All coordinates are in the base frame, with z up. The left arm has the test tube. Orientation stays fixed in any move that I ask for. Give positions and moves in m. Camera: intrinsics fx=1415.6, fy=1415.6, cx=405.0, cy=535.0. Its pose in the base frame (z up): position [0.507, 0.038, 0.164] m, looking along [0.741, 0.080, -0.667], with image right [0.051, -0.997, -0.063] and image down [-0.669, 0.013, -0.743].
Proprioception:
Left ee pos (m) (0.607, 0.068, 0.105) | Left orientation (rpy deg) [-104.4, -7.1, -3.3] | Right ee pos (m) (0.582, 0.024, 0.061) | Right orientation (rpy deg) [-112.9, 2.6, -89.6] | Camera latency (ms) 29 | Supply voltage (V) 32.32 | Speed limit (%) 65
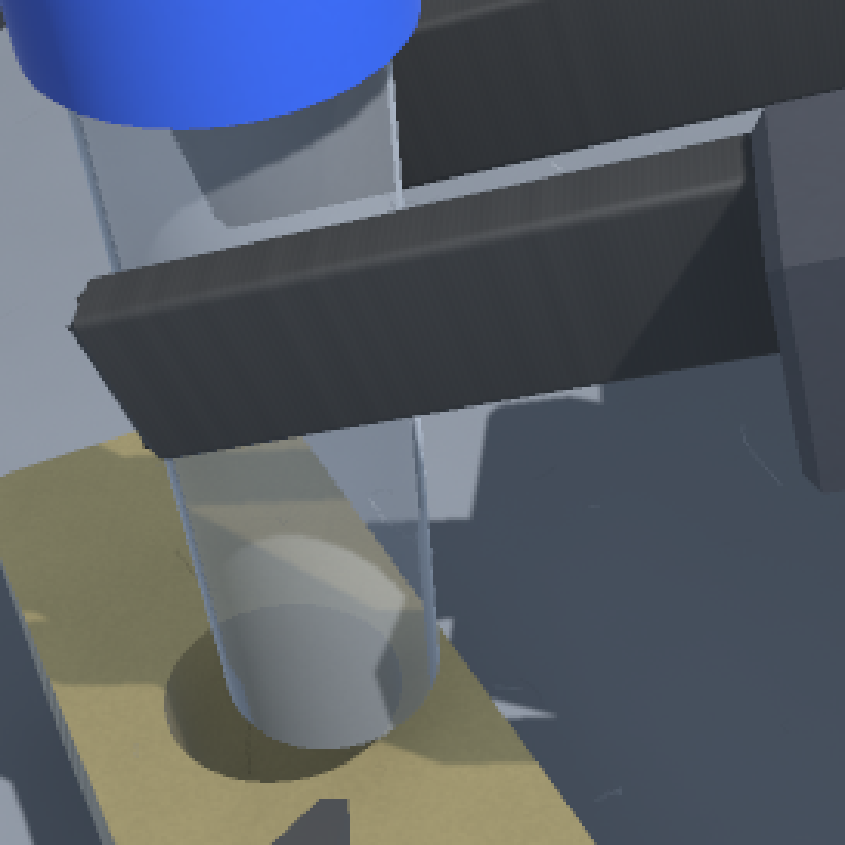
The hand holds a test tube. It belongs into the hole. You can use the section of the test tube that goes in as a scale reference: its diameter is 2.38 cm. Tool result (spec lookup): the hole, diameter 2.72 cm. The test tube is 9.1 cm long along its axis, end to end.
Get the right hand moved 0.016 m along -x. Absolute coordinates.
(0.566, 0.024, 0.061)
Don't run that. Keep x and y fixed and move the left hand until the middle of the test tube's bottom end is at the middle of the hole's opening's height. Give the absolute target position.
(0.607, 0.068, 0.101)
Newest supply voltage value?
32.32 V
